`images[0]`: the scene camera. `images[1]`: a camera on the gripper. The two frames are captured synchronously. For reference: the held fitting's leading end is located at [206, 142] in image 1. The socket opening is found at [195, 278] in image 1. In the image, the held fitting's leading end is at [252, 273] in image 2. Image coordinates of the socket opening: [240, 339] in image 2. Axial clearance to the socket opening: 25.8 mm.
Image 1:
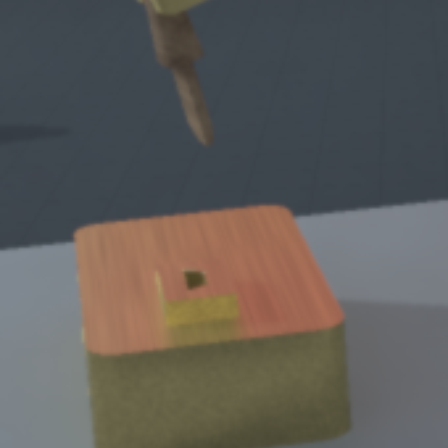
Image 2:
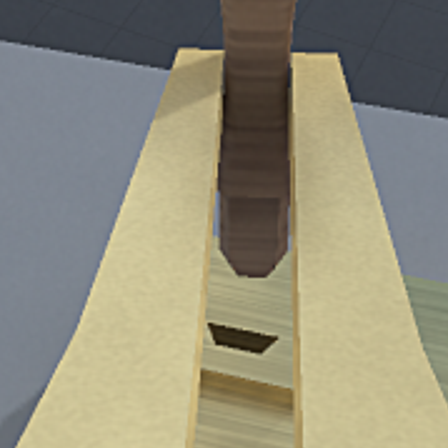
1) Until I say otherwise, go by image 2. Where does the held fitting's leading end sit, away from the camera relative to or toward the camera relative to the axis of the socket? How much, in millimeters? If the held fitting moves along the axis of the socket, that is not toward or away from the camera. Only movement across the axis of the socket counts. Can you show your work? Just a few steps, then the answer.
Image 2: tip at [252, 273], socket at [240, 339]
Image 1: tip at [206, 142], socket at [195, 278]
Let g be the gap along the axis, d the offset away from image 2's camera, and s the offset to the right in image 2
s ≈ 1.6 mm
In image 2 it looks 9.2 mm out along the axis: 0.52 g + 0.86 d - 0.01 s = 9.2
In image 1 it looks 25.3 mm out along the axis: 0.95 g - 0.08 d + 0.31 s = 25.3
Solving: g = 25.7 mm, d = -4.8 mm
Answer: 4.8 mm toward
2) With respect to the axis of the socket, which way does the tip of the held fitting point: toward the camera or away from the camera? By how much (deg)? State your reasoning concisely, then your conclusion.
Tip at [252, 273]
30 mm back along its center line: [256, 104]
If it were straight, that would be at [256, 139]
The difference has a component of 38.3 px away from the camera
At about 5.83 px/mm, that's 38.3 / 5.83 = 6.6 mm
Its tail end leans asin(6.6 / 30) = 13° that way, so its tip points toward the camera
Answer: 13 degrees toward
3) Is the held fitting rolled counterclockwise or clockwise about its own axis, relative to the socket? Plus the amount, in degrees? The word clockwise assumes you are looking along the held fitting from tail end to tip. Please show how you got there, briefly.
Across its tip, its midline runs from [233, 273] to [271, 274]
Matched to the socket, that would run from [233, 270] to [271, 277]
So it's rolled about 11° counterclockwise
Answer: 11 degrees counterclockwise
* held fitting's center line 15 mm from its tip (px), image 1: [184, 69]
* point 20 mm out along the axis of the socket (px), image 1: [187, 177]
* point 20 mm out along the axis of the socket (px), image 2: [241, 268]
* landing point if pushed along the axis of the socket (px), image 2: [249, 365]
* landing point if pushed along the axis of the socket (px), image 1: [216, 272]
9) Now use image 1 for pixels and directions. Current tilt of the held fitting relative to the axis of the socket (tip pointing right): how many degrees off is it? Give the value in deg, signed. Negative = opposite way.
12
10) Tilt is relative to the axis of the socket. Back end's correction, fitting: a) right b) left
a
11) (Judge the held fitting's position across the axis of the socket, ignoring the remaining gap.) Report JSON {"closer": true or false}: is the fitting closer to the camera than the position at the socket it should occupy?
{"closer": false}
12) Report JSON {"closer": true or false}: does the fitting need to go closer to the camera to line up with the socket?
{"closer": true}
